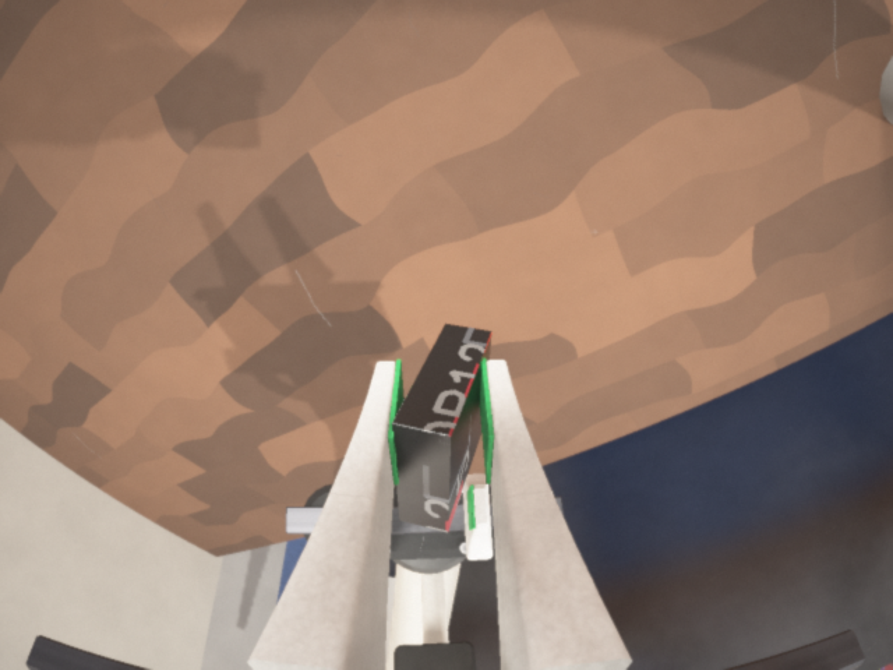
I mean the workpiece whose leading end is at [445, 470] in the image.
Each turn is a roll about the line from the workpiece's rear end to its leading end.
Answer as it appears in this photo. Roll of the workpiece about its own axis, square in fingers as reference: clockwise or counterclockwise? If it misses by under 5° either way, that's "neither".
Clockwise

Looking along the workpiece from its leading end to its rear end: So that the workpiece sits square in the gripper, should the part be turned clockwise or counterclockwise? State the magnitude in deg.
Clockwise, 16°
